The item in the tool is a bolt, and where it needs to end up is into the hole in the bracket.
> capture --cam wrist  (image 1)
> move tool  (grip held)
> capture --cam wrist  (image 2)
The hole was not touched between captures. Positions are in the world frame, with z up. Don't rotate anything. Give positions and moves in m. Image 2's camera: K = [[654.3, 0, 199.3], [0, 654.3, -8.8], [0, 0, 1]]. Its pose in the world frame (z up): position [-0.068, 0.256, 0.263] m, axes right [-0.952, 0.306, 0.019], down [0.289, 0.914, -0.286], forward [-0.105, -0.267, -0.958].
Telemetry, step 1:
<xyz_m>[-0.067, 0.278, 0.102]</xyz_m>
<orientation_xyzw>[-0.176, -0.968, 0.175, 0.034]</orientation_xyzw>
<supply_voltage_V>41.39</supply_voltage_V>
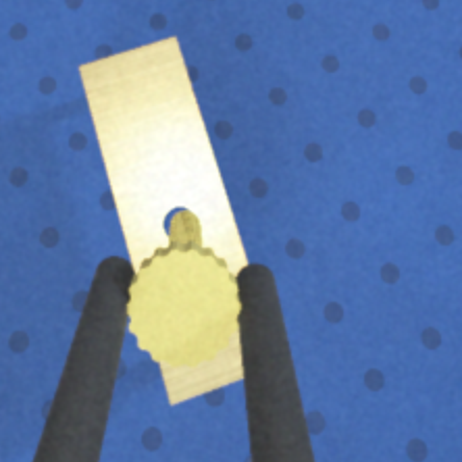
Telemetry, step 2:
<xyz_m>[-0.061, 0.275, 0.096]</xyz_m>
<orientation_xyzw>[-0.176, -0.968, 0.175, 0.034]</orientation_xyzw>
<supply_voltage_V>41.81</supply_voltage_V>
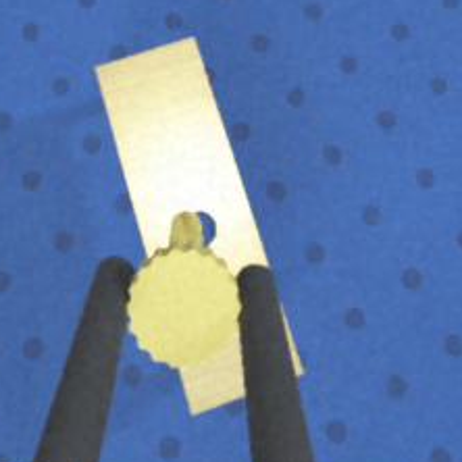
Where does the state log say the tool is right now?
[-0.061, 0.275, 0.096]
